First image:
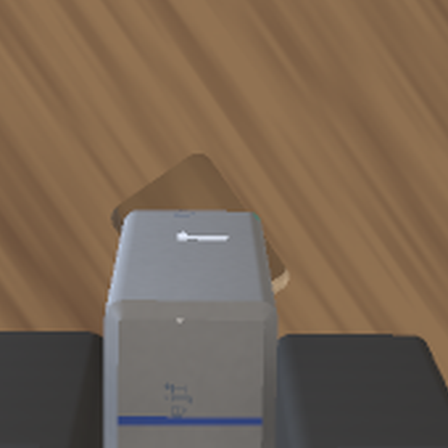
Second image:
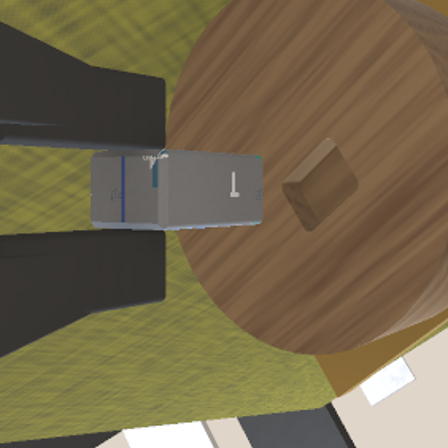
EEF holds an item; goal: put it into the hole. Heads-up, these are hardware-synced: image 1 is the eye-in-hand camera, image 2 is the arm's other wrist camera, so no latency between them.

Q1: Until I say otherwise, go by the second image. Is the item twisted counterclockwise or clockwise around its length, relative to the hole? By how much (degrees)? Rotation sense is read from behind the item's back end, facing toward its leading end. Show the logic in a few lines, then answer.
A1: Across its leading end, its midline runs from [229, 161] to [229, 217]
Matched to the hole, that would run from [217, 167] to [242, 212]
So it's rolled about 36° clockwise
So: clockwise, 36 deg
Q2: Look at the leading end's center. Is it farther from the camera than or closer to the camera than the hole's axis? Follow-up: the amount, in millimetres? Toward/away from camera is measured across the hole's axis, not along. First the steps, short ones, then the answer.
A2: The second image: leading end at [229, 189], hole at [318, 185]
The first image: leading end at [191, 299], hole at [199, 247]
Let g be the gap along the axis, d the offset away from the second image's camera, and s the offset downward in the second image
s ≈ -0.6 mm
In the second image it looks 14.9 mm out along the axis: 0.63 g + 0.77 d = 14.9
In the first image it looks 4.3 mm out along the axis: 0.24 g - 0.94 d + 0.26 s = 4.3
Solving: g = 22.4 mm, d = 1.0 mm
So: farther, 1.0 mm
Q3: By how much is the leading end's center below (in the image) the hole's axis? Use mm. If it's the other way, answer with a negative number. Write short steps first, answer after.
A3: Leading end at [229, 189], hole at [318, 185]
Gap along the axis ≈ 22.5 mm
Pushed straight in, it lands at [314, 182]
Its miss has a component of 3.1 px up in the image
Scale that way ≈ 5.16 px/mm
Offset = 3.1 / 5.16 = 0.6 mm
So: -0.6
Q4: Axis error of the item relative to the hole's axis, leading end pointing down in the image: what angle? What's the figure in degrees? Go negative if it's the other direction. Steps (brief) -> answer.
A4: Leading end at [229, 189]
20 mm back along its center line: [137, 189]
If it were straight, that would be at [130, 197]
The difference has a component of 7.2 px up in the image
At about 6.84 px/mm, that's 7.2 / 6.84 = 1.1 mm
Its back end leans asin(1.1 / 20) = 3° that way, so its leading end points down in the image
So: +3
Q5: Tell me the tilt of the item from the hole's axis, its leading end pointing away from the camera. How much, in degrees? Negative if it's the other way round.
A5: +5
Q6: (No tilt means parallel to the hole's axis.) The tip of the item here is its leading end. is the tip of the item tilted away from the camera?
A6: yes
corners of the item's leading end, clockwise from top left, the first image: [135, 218], [249, 219], [246, 379], [134, 378]
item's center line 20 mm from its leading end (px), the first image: [190, 404]
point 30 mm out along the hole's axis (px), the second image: [200, 195]
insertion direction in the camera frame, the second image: [0.56, -0.06, 0.83]
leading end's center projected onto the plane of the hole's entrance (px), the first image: [205, 238]
